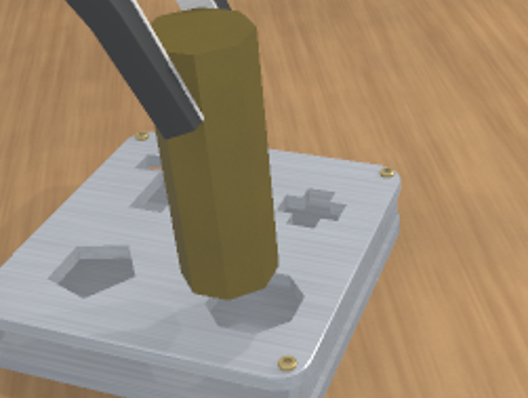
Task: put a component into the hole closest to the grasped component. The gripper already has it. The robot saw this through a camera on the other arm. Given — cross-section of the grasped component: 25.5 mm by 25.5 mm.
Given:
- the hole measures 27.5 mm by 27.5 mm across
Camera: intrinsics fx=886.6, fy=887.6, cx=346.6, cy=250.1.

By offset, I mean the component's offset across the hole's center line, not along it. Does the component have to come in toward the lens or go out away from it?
out
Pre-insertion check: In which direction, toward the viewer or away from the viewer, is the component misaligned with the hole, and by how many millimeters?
Toward the viewer, 5.4 mm
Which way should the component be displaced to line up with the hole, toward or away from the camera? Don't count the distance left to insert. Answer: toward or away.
away
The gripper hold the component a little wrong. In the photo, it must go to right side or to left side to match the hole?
Right side
